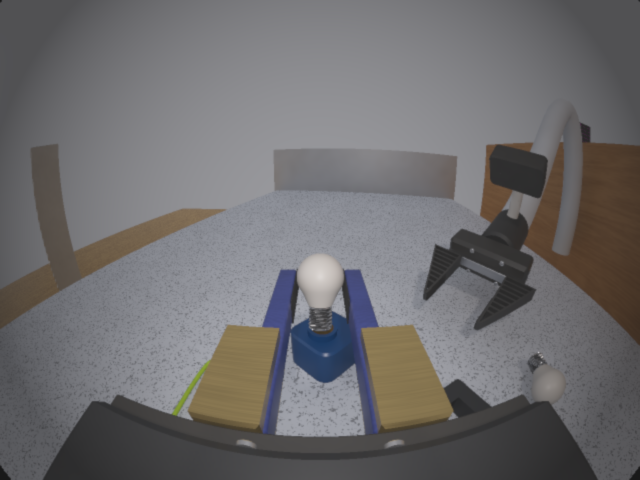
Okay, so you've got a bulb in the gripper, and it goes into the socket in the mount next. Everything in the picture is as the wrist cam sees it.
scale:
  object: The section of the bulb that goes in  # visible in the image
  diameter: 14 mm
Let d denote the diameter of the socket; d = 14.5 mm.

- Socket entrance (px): [322, 327]
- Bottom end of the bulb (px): [320, 327]
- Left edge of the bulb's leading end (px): [308, 327]
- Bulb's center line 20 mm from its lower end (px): [320, 294]
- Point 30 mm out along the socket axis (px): [322, 288]
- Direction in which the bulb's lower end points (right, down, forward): [0.00, 1.00, -0.01]
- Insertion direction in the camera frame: [0.00, 0.95, 0.31]
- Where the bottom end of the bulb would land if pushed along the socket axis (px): [320, 340]
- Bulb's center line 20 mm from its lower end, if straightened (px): [320, 299]
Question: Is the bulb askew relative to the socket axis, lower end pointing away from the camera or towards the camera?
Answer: Towards
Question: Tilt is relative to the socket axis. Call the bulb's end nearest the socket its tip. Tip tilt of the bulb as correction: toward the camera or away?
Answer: As correction, the tip should be tilted 18° away from the camera.
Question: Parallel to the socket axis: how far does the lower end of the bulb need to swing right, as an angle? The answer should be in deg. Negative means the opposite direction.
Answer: 0
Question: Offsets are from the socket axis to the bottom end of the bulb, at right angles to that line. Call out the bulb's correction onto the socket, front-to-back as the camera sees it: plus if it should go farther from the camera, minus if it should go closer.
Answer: +13 mm
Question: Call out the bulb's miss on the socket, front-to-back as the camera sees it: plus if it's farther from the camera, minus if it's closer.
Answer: -13 mm
